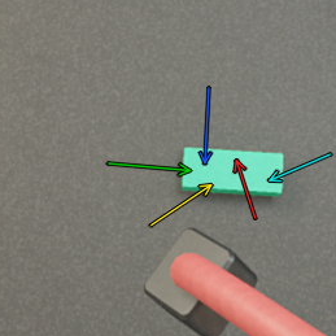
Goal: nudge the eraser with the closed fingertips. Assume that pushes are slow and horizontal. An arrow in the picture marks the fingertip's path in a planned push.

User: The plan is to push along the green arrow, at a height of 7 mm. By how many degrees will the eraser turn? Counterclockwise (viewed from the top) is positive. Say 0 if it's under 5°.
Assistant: 0
